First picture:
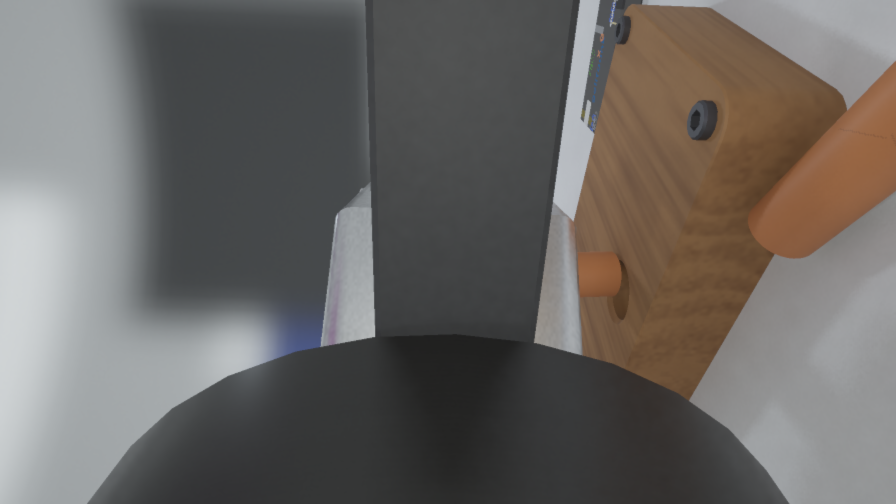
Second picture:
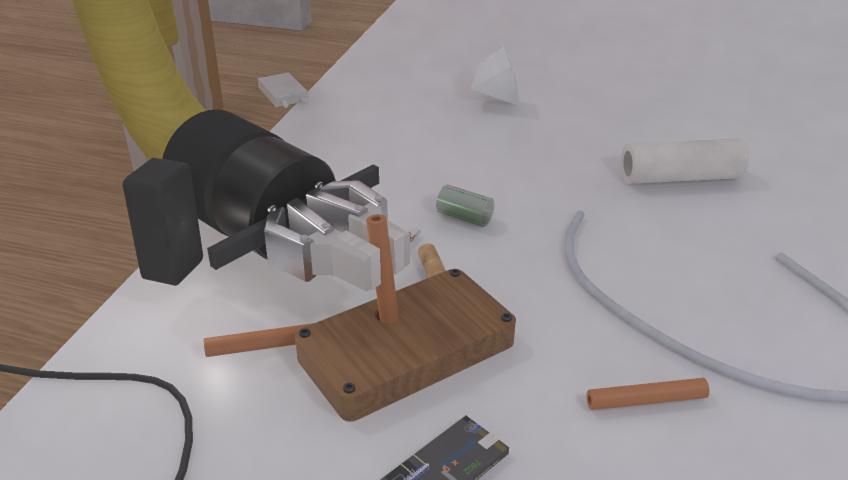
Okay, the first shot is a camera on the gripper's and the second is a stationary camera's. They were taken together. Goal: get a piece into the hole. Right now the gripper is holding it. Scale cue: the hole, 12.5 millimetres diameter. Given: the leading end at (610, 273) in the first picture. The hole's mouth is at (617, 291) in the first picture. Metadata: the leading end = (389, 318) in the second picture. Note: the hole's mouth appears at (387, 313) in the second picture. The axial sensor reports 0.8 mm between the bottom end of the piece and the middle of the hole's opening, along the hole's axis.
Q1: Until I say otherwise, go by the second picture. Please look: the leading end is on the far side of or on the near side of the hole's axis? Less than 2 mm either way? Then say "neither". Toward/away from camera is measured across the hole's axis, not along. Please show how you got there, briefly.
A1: The second picture: leading end at (389, 318), hole at (387, 313)
The first picture: leading end at (610, 273), hole at (617, 291)
Let g be the gap along the axis, d the offset away from the second picture's camera, and s the offset to the right in the second picture
s ≈ 0.8 mm
In the second picture it looks -2.2 mm out along the axis: 0.77 g + 0.64 d = -2.2
In the first picture it looks -4.1 mm across the axis (down is positive): 0.96 d + 0.28 s = -4.1
Solving: g = 0.9 mm, d = -4.5 mm
Final answer: near side

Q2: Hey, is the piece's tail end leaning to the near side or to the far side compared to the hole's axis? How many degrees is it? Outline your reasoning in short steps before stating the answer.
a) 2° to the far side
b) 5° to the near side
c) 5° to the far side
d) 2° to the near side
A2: If it were straight, the piece would be seen about 50° from end-on
It's seen about 55° from end-on
Its tail end leans 55 - 50 = 5° to the far side, so its leading end points to the near side
Final answer: c

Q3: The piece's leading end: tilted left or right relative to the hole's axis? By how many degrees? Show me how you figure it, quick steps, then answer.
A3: Leading end at (389, 318)
50 mm back along its center line: (378, 237)
If it were straight, that would be at (387, 242)
The difference has a component of 9.0 px left
At about 1.97 px/mm, that's 9.0 / 1.97 = 4.6 mm
Its tail end leans asin(4.6 / 50) = 5° that way, so its leading end points right
Final answer: 5° right
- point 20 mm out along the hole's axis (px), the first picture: (528, 288)
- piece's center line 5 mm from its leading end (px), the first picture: (590, 274)
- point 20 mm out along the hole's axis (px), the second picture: (387, 284)
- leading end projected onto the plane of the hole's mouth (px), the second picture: (389, 319)
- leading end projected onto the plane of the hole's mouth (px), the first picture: (614, 273)

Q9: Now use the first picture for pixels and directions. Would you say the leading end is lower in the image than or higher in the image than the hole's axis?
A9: higher

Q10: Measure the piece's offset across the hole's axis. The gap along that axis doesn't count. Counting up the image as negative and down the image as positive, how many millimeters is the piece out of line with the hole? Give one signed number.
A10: -4.0 mm
